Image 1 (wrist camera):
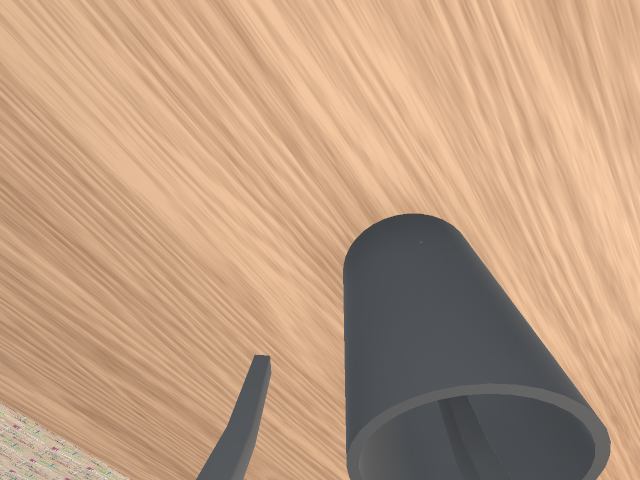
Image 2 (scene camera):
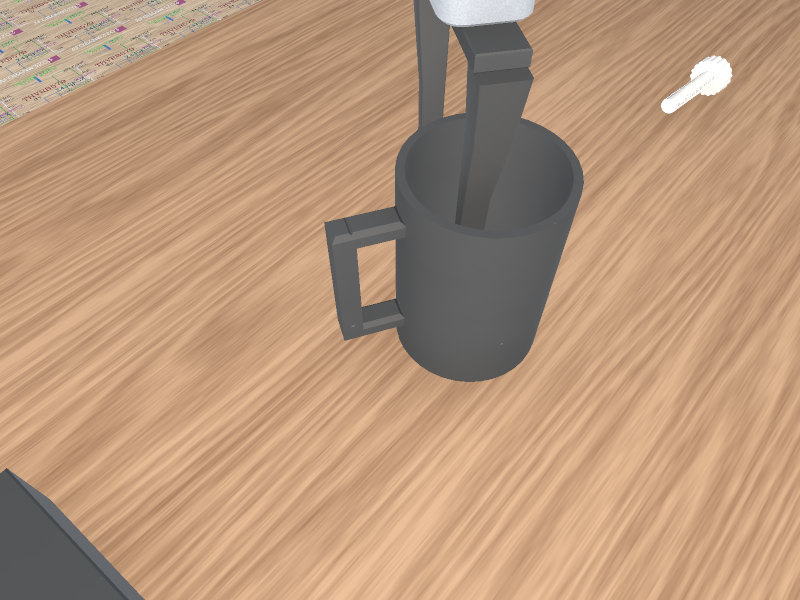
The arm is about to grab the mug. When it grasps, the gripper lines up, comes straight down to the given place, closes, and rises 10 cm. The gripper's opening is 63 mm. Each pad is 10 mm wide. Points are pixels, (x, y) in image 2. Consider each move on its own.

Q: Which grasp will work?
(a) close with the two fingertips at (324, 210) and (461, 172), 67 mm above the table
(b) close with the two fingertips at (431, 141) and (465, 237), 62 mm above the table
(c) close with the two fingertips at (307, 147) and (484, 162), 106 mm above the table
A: (b)

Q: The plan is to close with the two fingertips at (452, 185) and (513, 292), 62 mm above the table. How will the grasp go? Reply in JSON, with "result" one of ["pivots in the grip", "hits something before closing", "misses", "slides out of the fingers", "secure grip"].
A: {"result": "hits something before closing"}

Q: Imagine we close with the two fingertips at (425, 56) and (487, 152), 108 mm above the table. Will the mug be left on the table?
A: Yes.

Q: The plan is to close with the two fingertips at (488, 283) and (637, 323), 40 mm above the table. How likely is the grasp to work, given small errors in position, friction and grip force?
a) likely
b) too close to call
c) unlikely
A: a
